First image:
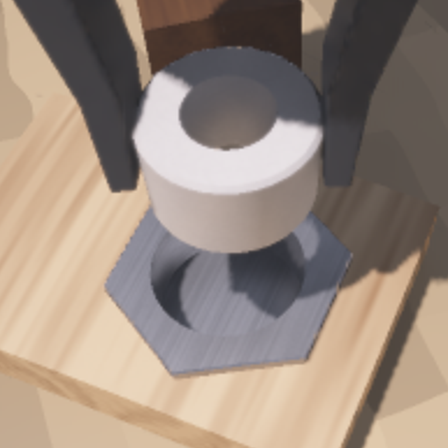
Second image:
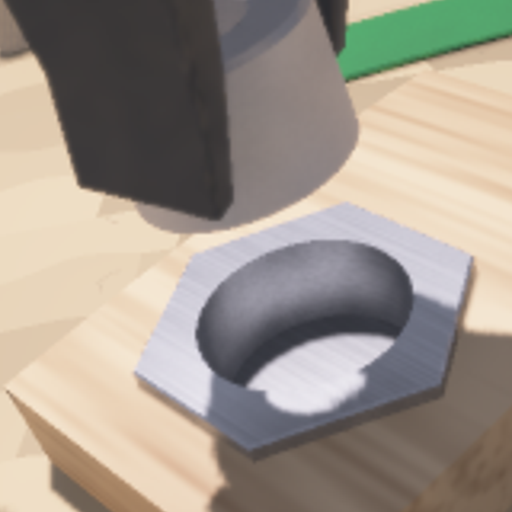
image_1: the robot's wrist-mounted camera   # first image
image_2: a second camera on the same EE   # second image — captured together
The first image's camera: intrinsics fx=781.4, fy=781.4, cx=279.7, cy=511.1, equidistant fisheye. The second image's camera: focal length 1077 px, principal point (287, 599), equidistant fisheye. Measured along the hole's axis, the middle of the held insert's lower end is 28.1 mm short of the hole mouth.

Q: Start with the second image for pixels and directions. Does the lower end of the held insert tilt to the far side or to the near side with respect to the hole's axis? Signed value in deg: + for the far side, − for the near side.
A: -1
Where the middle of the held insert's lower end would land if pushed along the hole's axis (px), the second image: (299, 323)
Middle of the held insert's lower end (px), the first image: (232, 179)
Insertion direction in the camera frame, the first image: [0.01, 0.23, 0.97]
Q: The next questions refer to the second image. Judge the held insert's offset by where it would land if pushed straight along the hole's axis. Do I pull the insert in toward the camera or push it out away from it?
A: Push it out away from the camera, 2.6 mm.
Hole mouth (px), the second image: (302, 309)
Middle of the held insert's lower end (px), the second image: (244, 157)
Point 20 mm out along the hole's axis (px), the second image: (265, 196)
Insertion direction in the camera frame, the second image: [0.24, 0.54, 0.81]
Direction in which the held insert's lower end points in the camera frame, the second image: [0.32, 0.53, 0.79]
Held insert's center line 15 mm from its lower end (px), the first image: (229, 127)
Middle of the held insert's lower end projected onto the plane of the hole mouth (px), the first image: (241, 263)
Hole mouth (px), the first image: (227, 266)
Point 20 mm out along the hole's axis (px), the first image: (219, 209)
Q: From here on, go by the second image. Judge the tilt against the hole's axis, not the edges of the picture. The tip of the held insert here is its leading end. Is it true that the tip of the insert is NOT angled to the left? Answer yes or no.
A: yes
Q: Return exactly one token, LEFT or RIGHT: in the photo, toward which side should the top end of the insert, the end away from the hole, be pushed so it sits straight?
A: RIGHT
